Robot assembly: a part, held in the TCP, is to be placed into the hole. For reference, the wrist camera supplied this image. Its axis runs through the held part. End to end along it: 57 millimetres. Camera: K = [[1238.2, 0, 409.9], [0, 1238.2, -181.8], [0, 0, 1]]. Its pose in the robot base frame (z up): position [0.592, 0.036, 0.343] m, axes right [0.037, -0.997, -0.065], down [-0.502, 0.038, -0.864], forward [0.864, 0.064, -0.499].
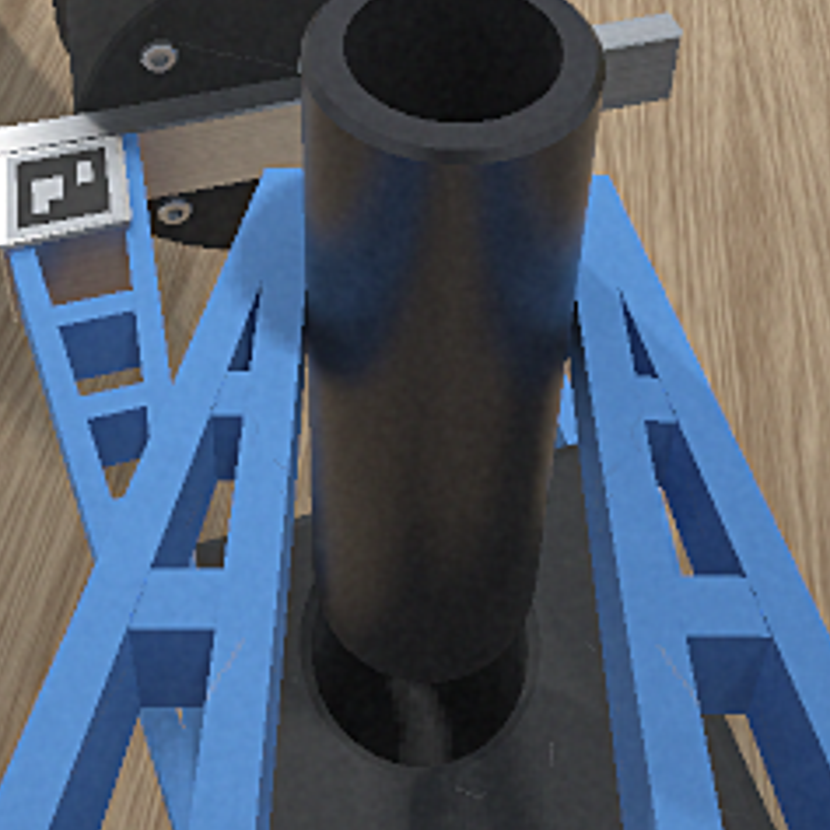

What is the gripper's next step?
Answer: It's lined up and straight, so push it straight in.
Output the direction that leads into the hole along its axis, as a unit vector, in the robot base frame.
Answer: [0.00, 0.09, -1.00]
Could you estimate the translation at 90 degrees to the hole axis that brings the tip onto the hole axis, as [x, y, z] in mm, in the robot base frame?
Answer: [0.0, 0.0, 0.0]
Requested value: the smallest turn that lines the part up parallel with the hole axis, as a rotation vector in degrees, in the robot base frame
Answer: [0, 0, 0]
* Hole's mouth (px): (420, 634)
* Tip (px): (424, 559)
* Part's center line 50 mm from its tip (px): (448, 124)
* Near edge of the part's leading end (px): (417, 682)
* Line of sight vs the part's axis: 29°
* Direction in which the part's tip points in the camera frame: [-0.03, 0.87, 0.50]
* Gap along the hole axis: 12.1 mm
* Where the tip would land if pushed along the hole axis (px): (420, 634)
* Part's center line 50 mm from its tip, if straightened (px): (449, 126)
